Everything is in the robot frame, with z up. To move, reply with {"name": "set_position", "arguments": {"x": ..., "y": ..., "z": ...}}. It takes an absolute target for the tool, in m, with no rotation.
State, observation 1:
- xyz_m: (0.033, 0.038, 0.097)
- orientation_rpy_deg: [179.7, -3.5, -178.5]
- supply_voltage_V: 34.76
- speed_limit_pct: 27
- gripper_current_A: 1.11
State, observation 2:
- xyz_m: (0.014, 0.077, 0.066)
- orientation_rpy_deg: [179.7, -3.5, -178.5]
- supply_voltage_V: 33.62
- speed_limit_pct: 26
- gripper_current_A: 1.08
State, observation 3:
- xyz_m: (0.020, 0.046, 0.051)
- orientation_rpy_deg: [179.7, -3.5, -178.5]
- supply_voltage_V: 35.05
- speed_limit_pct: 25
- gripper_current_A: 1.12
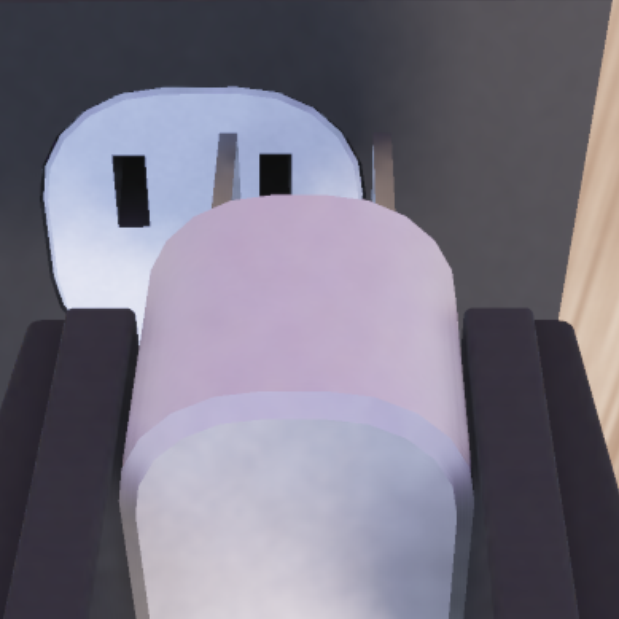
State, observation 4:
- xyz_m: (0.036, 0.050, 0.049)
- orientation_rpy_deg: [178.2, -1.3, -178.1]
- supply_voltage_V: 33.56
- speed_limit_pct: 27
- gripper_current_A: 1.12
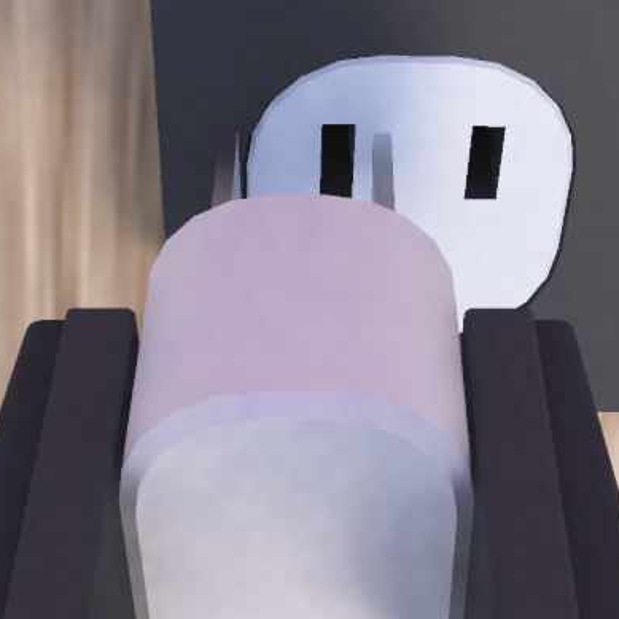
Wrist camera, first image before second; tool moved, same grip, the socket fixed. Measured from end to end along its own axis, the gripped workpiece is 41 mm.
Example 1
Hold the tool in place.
{"name": "set_position", "arguments": {"x": 0.036, "y": 0.050, "z": 0.049}}
